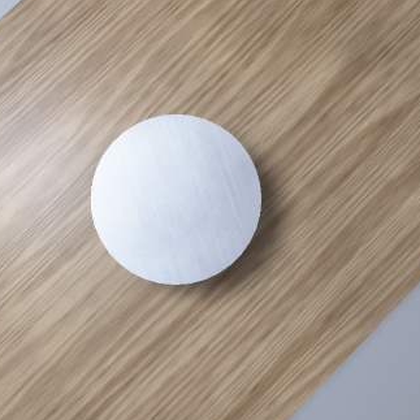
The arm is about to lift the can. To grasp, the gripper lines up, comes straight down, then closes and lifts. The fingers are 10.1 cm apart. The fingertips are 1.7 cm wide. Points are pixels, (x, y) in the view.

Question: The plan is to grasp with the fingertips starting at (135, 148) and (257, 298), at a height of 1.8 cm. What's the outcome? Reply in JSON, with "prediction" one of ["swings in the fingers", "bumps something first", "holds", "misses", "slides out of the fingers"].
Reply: {"prediction": "bumps something first"}
